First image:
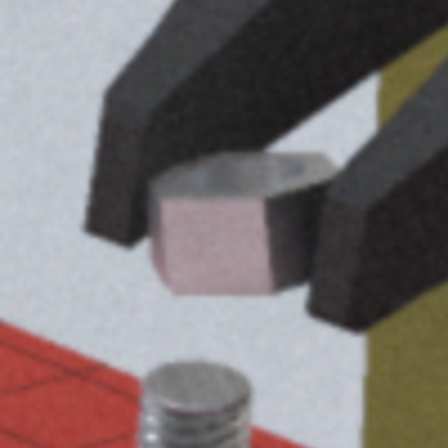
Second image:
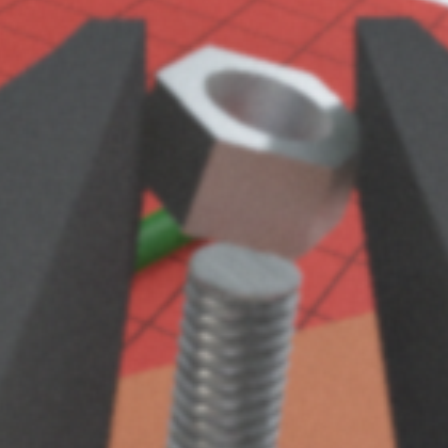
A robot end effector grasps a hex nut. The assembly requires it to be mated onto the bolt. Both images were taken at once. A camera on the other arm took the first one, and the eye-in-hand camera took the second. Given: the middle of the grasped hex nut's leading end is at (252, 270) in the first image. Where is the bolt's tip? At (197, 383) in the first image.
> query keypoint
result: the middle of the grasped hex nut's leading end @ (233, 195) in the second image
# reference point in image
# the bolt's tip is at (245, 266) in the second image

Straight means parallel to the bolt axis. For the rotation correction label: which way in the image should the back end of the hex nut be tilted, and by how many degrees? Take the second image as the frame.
Left, 12°
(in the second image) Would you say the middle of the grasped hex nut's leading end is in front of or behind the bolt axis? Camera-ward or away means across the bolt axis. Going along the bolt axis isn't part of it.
In front
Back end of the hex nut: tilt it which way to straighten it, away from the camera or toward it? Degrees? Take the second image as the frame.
Away from the camera, 4°
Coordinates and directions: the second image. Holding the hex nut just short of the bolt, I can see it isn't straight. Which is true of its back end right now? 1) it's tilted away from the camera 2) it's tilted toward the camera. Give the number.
2
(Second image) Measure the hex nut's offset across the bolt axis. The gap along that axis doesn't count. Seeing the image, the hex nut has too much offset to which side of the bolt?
The left
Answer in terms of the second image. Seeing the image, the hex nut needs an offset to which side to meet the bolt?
The right
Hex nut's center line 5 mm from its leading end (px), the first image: (246, 214)
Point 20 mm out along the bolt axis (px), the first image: (209, 168)
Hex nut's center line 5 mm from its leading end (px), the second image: (253, 142)
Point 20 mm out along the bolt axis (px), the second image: (275, 44)
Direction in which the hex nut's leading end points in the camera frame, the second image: [-0.32, 0.91, 0.26]
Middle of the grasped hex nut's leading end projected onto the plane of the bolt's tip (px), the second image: (220, 295)
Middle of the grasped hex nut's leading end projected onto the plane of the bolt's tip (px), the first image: (246, 363)
